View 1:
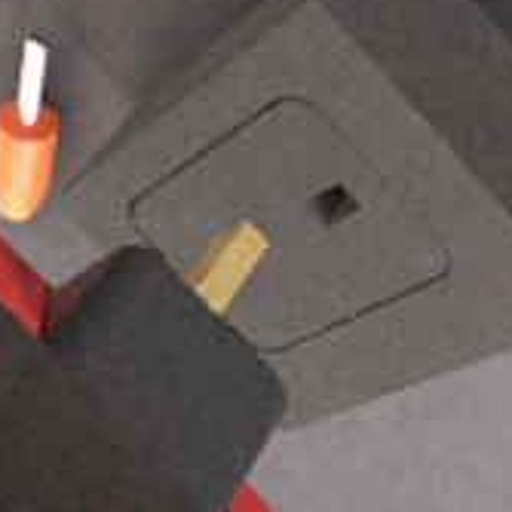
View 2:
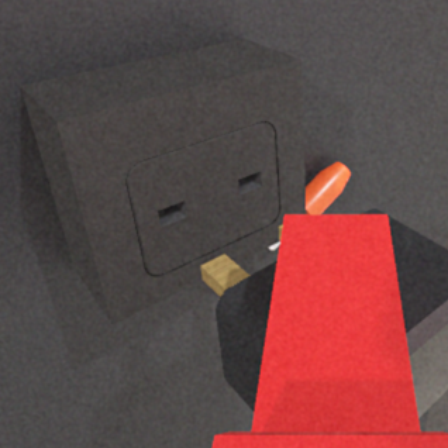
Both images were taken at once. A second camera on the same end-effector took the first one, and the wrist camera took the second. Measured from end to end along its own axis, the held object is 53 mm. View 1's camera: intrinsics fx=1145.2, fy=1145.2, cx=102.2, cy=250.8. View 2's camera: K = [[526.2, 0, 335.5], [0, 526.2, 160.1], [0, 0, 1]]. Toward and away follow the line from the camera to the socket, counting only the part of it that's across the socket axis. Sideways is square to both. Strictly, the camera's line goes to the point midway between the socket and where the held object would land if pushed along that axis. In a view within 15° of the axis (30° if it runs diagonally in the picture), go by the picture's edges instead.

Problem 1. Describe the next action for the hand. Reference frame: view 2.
Tilt the held object's rear end 2 degrees to the near side, pivoting on its tip. Shift the held object 3.1 mm toward the top of the picture and 6.7 mm to the near side. Then guide it straight in.
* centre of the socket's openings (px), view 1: [277, 237]
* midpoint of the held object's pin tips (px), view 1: [191, 268]
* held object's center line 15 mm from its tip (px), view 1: [135, 343]
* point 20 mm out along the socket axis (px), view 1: [218, 331]
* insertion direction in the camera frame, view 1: [0.48, -0.61, 0.63]
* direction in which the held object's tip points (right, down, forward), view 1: [0.51, -0.61, 0.61]
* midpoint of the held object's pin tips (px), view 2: [251, 245]
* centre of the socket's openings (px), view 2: [213, 197]
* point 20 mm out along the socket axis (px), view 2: [258, 233]
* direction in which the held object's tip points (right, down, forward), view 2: [-0.69, -0.36, 0.63]
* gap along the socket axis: 14.5 mm
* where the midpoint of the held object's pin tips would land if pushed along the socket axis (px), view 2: [221, 219]
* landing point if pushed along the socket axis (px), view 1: [236, 203]

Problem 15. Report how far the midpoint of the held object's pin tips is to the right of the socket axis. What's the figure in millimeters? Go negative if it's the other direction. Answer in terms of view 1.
-7.3

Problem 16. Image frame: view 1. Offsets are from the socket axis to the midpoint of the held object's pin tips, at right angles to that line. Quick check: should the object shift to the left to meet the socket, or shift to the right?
It should shift to the right.
